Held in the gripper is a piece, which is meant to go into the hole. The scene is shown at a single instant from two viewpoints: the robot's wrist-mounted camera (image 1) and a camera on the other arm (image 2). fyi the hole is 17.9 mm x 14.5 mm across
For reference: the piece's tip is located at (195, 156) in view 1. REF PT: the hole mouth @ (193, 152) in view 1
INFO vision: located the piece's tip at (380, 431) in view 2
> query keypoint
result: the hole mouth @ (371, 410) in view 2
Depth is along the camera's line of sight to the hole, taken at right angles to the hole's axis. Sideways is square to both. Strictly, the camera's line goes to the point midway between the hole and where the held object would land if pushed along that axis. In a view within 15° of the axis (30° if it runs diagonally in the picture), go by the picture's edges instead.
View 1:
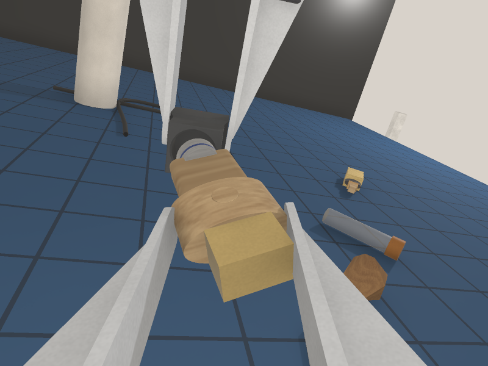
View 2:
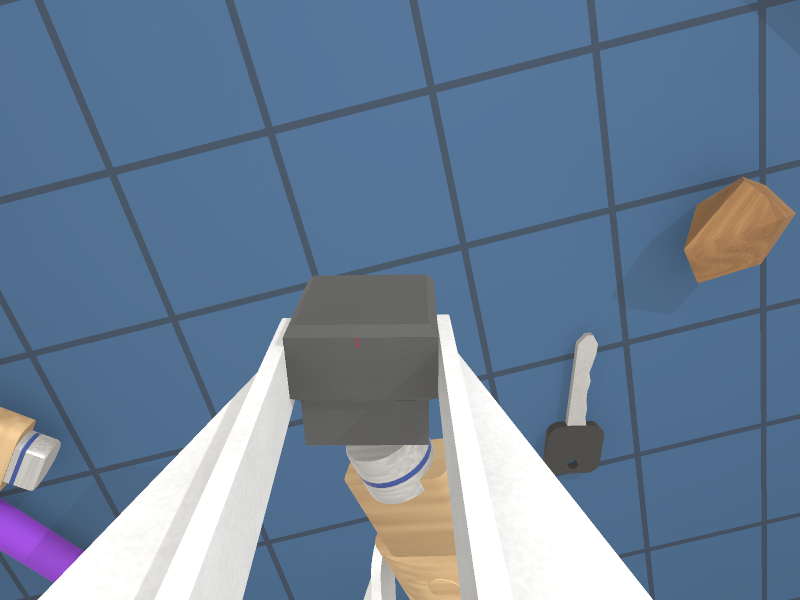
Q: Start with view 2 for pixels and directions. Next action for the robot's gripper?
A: Swing the piece's rear end 22° left and 3° toward the camera, pivoting on its leading end. Twist it 15° clockwise, as seen from its rear end. Move the piece 1.7 mm left. Then slide it straight in.
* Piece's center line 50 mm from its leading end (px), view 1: (237, 233)
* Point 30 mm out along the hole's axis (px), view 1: (181, 180)
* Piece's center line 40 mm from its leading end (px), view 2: (450, 556)
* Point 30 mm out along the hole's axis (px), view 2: (376, 527)
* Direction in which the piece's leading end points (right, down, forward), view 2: [-0.38, -0.81, -0.44]
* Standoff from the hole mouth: 4.8 mm
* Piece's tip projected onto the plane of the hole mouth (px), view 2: (380, 411)
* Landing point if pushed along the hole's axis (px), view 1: (197, 152)
